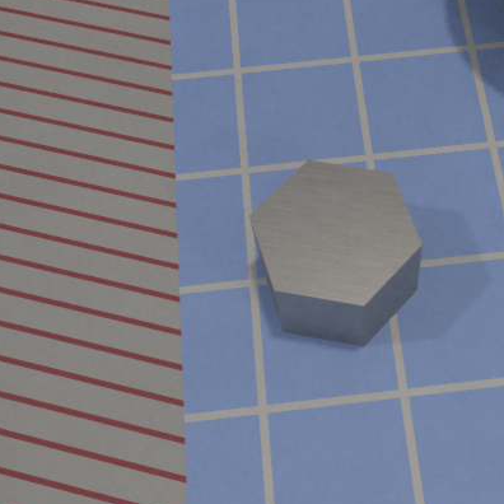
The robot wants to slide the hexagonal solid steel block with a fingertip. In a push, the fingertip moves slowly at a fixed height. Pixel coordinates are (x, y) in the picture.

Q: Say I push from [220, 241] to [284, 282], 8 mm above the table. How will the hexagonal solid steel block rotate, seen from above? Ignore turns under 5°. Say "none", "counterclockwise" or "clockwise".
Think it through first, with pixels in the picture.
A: In the picture, it goes mostly right.
The center of mass is at [336, 254]. Projected to the push's height, it's at [337, 268].
The push's line passes below the center of mass.
Pushing right, below the center of mass, turns it counterclockwise.
Answer: counterclockwise
